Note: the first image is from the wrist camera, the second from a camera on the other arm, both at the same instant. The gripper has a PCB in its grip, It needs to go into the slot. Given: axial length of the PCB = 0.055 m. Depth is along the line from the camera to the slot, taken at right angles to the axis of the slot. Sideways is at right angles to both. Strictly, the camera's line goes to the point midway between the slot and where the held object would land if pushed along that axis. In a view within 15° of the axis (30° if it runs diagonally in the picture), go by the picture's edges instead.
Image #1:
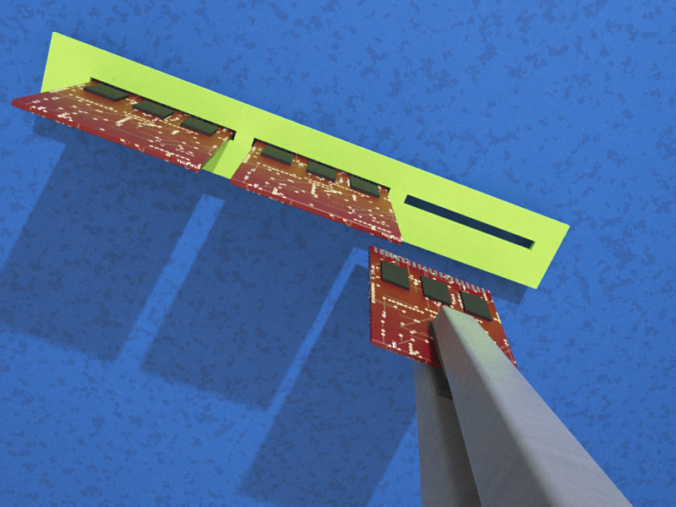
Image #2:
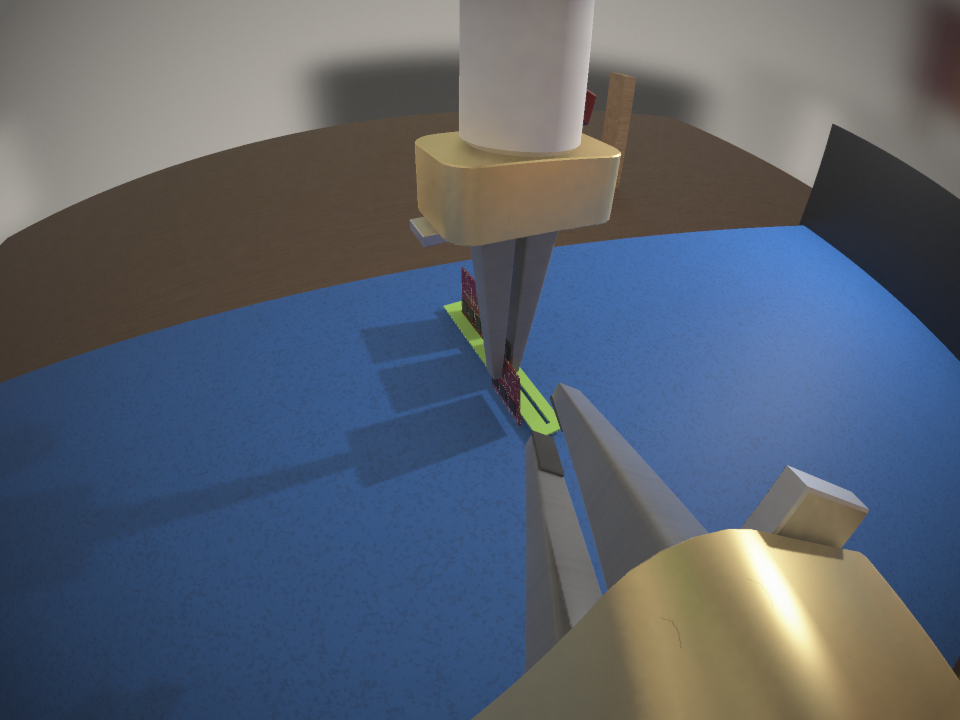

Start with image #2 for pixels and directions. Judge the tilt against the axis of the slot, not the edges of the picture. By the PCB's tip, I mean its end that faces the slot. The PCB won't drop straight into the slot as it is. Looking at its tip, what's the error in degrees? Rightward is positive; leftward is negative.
+5.4°
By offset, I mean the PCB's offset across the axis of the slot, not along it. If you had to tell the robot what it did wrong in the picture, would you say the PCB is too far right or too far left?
I'd say it's too far left.
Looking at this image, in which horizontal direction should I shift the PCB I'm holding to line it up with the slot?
To the right.
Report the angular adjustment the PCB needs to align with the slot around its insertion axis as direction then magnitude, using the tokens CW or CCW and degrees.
CCW 1.6
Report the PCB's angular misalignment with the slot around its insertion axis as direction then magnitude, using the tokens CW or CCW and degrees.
CW 1.6
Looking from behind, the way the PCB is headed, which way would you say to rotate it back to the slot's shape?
Counterclockwise.
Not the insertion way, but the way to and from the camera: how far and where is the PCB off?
7 mm too close to the camera
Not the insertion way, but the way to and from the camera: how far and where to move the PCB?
7 mm farther from the camera
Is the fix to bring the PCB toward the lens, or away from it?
Away from the lens, 7 mm.
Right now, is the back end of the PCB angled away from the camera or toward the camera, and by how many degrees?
Toward the camera, 3.8 degrees
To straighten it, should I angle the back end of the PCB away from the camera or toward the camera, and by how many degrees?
Away from the camera, 3.8 degrees
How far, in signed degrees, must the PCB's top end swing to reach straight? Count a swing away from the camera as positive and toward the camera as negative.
+3.8°
